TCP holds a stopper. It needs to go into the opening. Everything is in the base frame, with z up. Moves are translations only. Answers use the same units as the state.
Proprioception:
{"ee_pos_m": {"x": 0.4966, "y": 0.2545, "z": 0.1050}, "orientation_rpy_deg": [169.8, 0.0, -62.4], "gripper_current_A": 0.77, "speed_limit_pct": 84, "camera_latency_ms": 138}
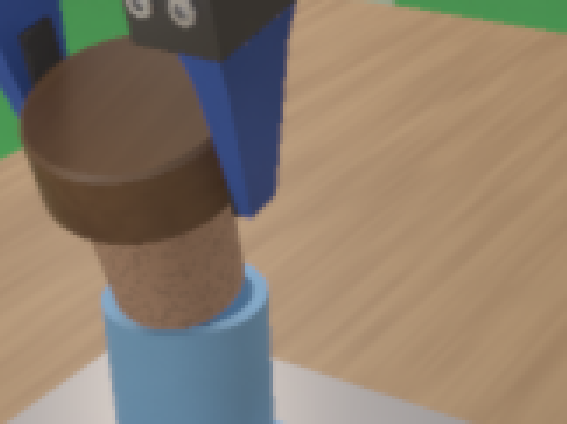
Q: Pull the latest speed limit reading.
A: 84%
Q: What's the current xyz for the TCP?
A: {"x": 0.4966, "y": 0.2545, "z": 0.1050}
